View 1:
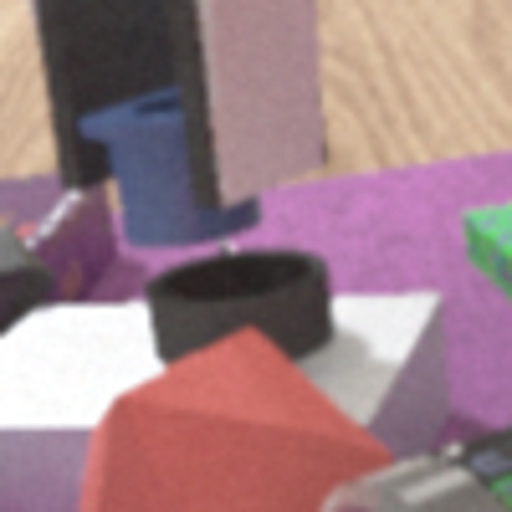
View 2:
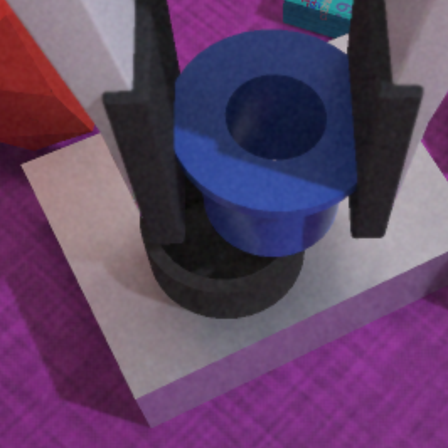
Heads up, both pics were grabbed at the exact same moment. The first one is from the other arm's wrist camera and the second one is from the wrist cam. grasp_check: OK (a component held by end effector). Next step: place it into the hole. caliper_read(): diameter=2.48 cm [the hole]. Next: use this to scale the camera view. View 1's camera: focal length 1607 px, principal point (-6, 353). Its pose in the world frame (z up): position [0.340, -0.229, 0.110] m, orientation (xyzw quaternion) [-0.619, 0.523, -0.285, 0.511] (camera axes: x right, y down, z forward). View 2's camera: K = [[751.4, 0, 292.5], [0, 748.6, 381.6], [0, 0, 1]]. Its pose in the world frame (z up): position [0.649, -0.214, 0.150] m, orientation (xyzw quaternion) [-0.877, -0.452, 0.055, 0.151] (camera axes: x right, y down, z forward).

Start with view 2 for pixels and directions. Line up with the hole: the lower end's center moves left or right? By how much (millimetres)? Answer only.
8.4 mm left
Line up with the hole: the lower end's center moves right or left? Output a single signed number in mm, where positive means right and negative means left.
-8.4
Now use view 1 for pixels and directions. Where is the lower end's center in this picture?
(193, 228)
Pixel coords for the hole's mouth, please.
(234, 276)
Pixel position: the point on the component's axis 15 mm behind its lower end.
(179, 139)
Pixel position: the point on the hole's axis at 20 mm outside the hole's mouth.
(217, 156)
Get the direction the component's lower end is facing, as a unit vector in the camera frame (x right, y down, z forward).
[0.19, 0.94, 0.30]
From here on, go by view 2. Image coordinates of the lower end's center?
(271, 196)
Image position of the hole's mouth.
(224, 216)
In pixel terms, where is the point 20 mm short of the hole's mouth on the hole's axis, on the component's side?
(217, 148)
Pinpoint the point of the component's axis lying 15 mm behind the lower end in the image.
(274, 142)
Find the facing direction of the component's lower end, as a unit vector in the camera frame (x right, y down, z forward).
[-0.06, 0.31, 0.95]
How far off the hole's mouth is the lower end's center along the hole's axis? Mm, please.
7.3 mm
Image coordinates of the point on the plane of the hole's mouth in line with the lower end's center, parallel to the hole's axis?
(271, 218)
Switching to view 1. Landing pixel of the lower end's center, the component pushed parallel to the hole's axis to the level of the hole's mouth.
(199, 270)
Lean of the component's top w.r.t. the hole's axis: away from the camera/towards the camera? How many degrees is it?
1° away
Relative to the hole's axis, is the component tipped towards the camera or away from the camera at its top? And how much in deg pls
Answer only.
1° away
